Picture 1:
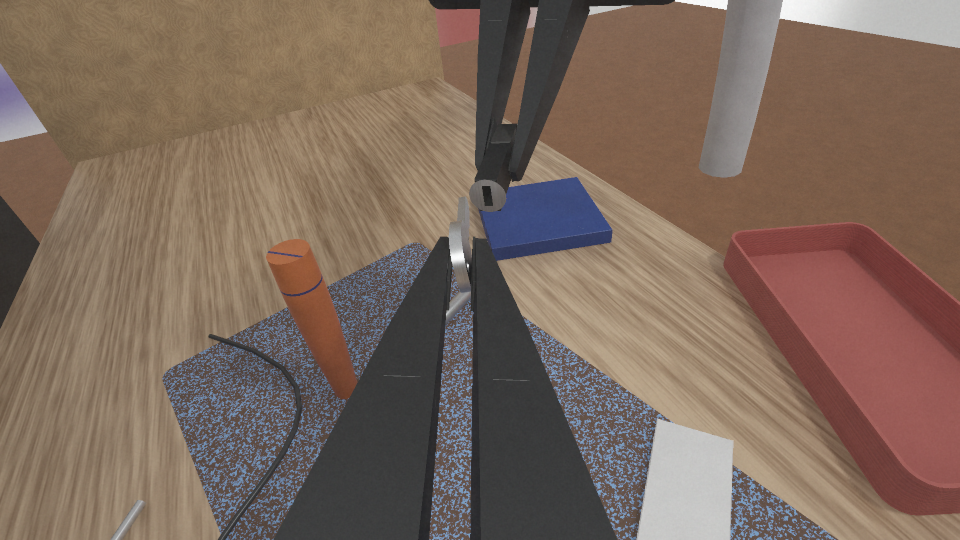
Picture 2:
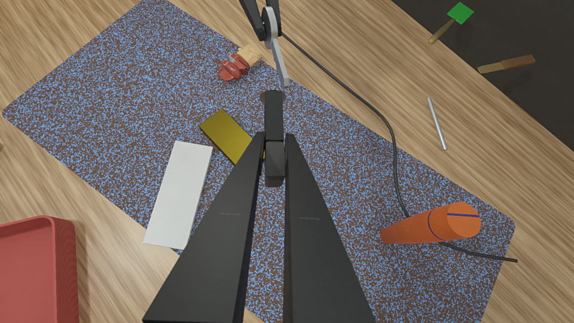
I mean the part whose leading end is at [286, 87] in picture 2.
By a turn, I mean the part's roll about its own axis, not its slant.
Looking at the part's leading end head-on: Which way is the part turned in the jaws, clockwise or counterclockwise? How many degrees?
Clockwise, 14 degrees
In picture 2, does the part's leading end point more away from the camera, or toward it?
Toward
